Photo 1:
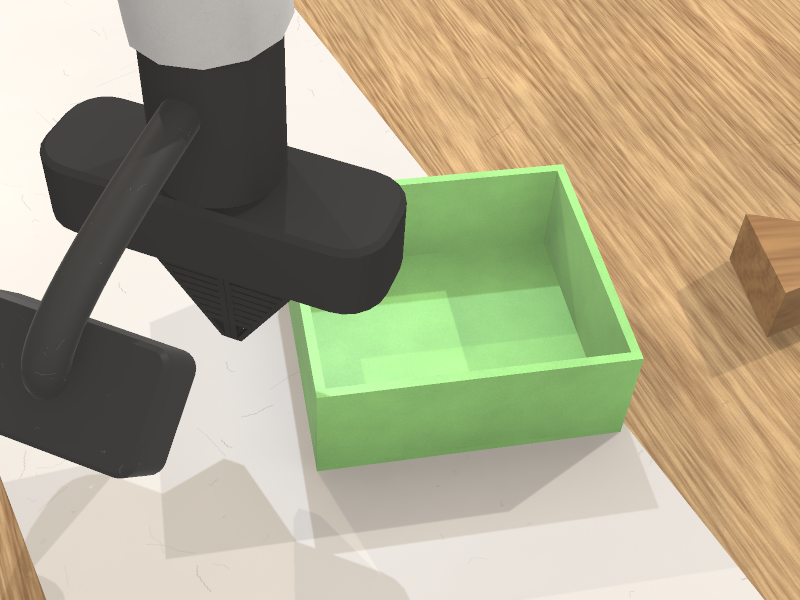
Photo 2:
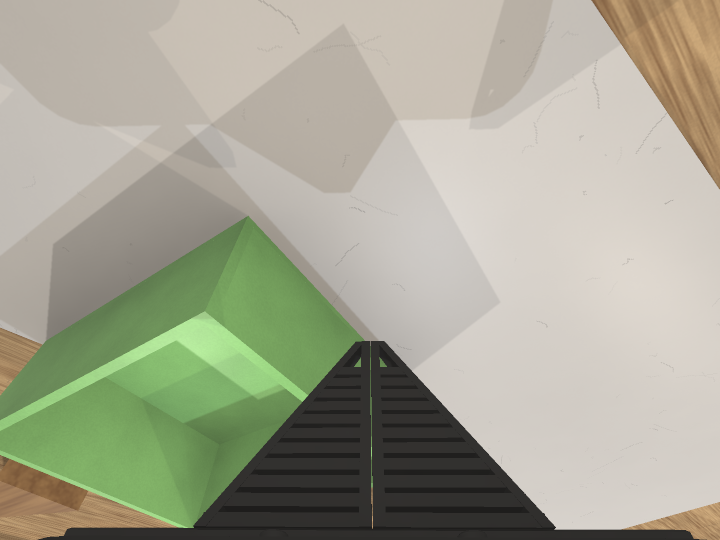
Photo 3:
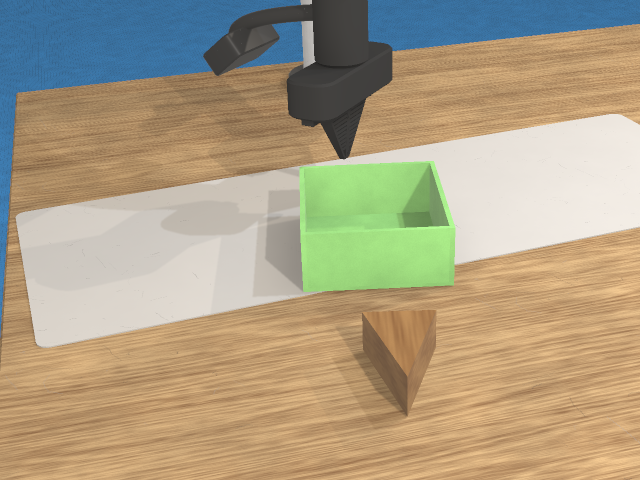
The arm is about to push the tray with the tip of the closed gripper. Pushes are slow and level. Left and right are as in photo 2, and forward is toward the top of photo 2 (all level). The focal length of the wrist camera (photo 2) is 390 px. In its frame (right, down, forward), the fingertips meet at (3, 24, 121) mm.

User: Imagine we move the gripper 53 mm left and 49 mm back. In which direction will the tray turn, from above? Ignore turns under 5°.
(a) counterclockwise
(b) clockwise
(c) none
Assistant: c

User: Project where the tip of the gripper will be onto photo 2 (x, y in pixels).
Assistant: (231, 427)

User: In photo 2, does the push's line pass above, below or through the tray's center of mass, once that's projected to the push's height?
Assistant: Through it
